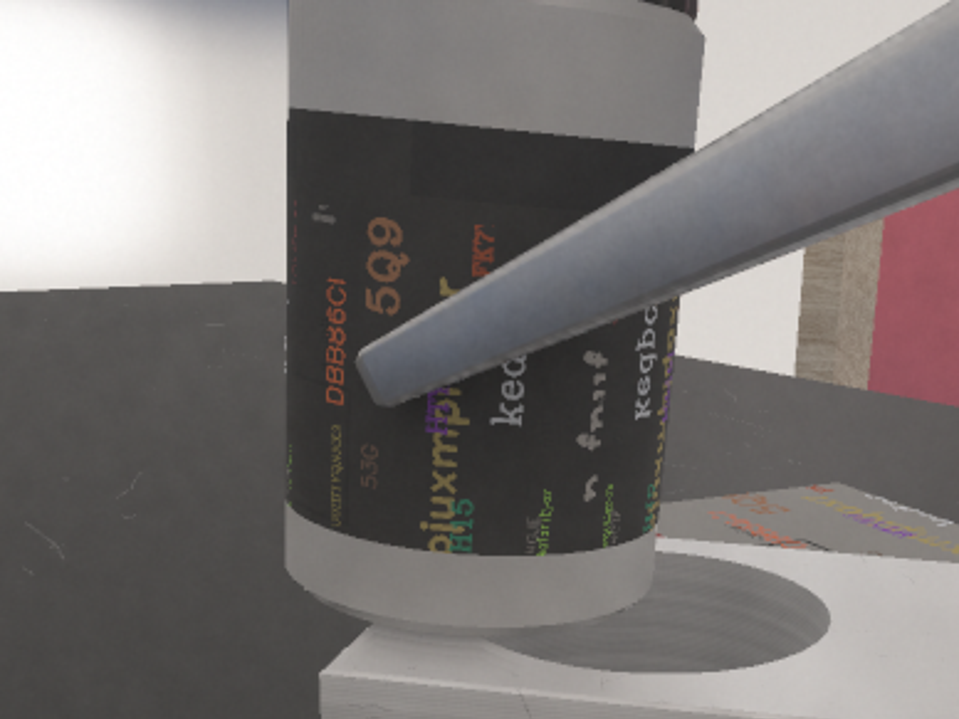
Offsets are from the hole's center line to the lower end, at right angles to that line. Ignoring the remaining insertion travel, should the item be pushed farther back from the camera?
No.

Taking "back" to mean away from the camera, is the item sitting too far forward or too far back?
too far back

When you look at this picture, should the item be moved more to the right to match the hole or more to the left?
right

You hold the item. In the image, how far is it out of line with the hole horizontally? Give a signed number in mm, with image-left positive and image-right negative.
+23.7 mm

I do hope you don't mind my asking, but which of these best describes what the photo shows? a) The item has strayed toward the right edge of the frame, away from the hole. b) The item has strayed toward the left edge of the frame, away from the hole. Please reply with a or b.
b

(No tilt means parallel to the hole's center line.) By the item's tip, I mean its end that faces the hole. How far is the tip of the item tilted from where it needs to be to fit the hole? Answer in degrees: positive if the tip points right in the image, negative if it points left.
-3°

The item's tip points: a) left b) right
a
